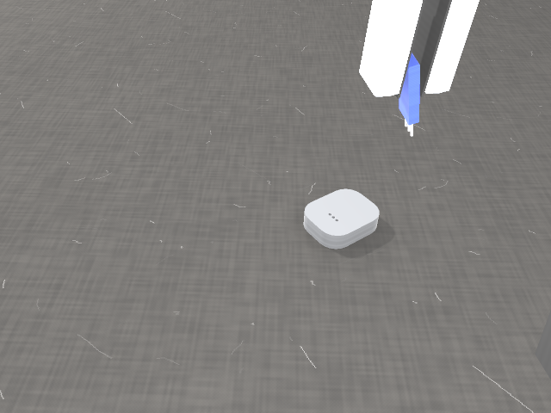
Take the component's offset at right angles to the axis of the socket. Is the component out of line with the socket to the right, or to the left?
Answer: right
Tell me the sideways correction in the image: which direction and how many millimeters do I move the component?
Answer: Left, 24 mm
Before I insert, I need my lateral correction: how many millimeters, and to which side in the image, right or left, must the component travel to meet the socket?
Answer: 24 mm, left
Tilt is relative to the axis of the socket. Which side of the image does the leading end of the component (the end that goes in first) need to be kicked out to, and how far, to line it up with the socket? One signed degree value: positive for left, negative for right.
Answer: 10°
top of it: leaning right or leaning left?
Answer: left
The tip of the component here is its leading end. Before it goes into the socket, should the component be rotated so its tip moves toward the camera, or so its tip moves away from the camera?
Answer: It should be rotated so its tip moves toward the camera.
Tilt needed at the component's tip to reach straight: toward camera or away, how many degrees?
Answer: Toward, 16°
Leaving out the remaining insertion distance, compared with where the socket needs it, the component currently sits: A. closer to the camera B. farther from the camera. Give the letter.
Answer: A
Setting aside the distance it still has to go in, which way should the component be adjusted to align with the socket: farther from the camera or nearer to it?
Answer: Farther
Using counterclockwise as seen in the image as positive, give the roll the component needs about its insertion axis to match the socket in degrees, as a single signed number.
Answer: 24
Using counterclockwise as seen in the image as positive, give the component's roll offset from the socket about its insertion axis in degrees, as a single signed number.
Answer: -24
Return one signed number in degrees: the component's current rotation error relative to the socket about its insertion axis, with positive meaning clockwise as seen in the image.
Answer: 24
